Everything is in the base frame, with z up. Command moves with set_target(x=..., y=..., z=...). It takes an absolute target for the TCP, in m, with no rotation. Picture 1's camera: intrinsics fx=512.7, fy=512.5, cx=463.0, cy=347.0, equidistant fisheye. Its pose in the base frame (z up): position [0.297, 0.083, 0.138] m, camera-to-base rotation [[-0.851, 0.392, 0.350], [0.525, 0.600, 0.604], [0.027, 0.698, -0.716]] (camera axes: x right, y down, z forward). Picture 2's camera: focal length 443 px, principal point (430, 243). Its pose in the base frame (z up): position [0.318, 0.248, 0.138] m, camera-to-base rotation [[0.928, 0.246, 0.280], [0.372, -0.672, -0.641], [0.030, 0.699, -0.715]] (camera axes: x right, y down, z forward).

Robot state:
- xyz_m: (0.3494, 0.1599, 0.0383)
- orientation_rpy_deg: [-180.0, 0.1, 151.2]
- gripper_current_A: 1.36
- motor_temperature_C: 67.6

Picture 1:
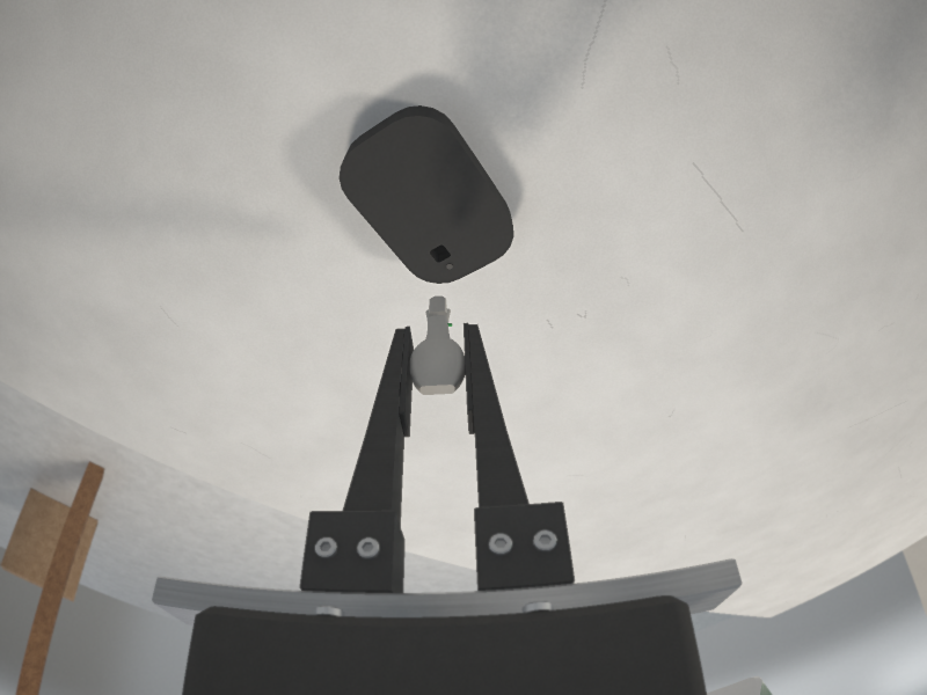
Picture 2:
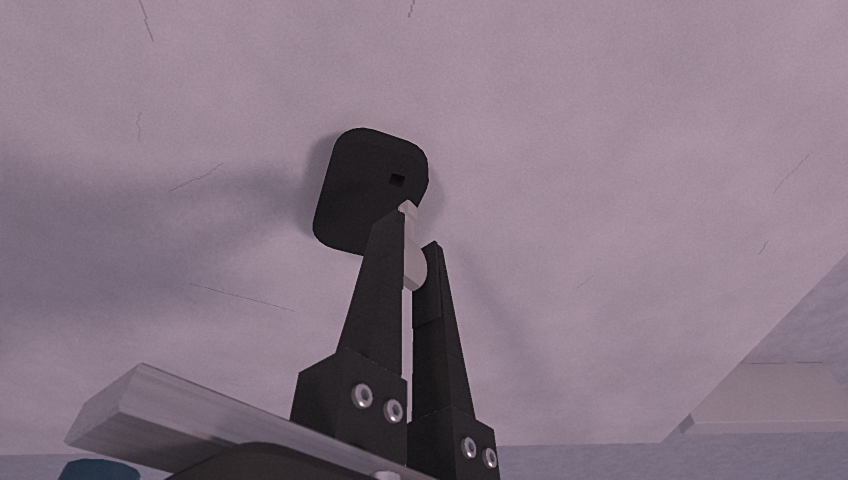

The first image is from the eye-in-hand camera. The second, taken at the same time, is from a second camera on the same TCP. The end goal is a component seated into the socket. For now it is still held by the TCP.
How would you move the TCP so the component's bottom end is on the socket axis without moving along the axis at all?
set_target(x=0.3465, y=0.1561, z=0.0383)
